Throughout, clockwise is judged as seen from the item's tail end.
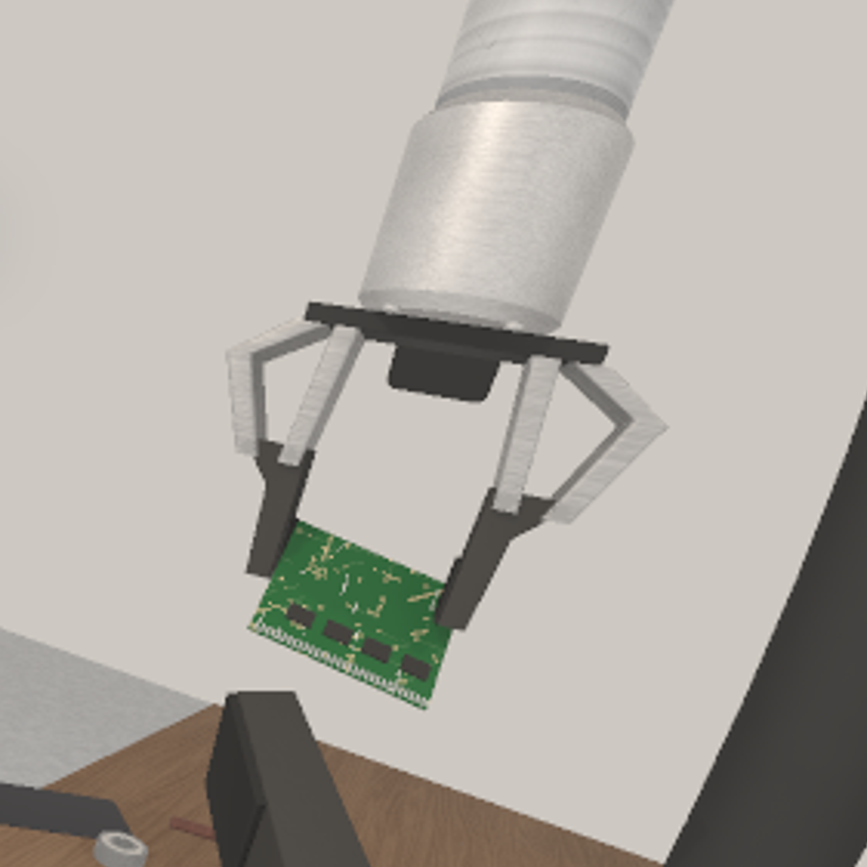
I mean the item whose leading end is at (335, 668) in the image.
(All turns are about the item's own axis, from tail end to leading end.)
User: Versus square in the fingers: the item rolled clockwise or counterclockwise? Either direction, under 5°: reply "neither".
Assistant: Counterclockwise
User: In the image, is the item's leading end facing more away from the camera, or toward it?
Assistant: Toward
